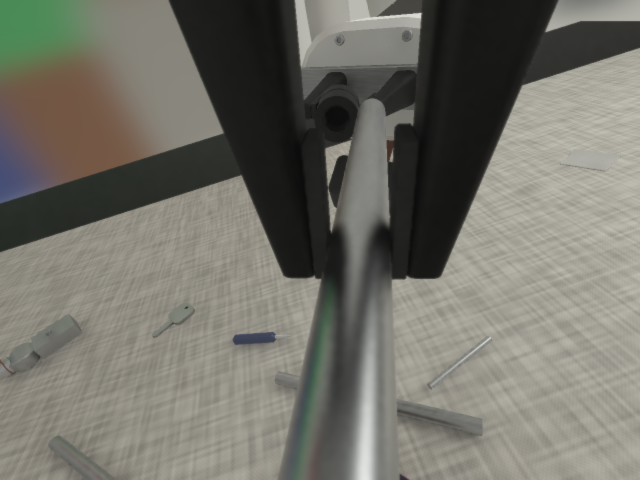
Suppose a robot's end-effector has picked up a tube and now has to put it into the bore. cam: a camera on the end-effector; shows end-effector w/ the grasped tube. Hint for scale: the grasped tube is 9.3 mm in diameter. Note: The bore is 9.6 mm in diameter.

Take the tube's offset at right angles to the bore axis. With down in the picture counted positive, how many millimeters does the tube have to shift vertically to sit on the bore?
5 mm
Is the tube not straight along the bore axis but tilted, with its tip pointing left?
No
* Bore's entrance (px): (336, 120)
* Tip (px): (371, 113)
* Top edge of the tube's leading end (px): (372, 98)
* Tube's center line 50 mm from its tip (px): (366, 173)
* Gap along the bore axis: 0.010 m
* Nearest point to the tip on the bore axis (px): (335, 128)
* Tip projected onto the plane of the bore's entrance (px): (370, 105)
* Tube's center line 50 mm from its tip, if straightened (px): (378, 172)
